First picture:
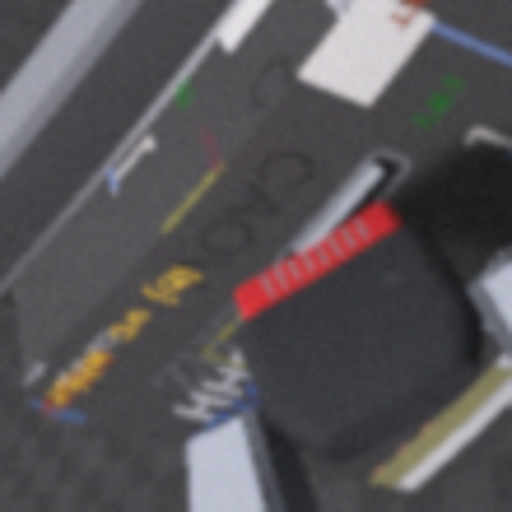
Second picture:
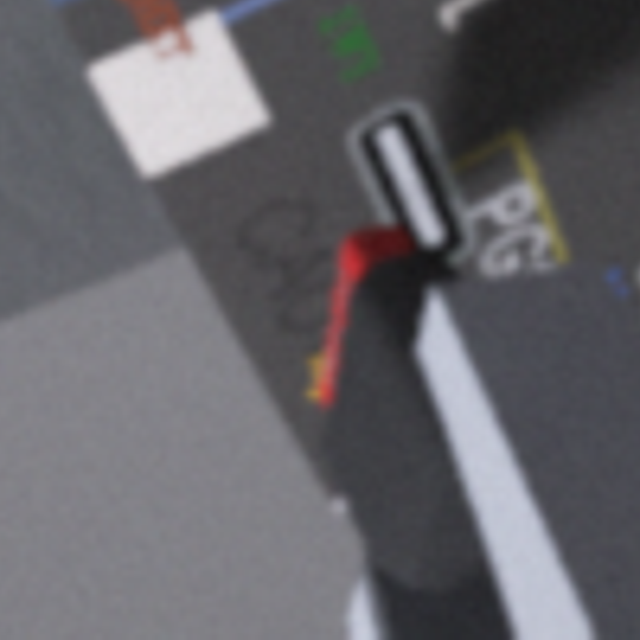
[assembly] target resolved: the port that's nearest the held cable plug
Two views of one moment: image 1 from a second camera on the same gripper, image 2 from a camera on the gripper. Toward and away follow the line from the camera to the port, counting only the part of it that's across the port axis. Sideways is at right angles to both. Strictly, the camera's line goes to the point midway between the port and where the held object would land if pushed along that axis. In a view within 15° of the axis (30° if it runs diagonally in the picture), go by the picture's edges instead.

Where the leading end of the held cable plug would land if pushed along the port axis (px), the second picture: x=321, y=235
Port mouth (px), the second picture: x=414, y=192
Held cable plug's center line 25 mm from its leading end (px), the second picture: x=467, y=512

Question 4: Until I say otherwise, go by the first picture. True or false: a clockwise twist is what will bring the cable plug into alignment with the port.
False
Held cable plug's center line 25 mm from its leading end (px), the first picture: x=397, y=409
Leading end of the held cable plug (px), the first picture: x=317, y=256
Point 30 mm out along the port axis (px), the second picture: x=545, y=407
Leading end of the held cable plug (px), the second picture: x=360, y=313
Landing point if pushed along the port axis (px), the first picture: x=289, y=197

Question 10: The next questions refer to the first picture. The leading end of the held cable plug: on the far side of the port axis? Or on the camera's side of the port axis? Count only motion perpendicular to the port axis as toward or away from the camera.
Camera's side

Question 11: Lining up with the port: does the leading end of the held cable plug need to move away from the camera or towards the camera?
Away
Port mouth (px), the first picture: x=341, y=217
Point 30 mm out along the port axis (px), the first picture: x=428, y=383
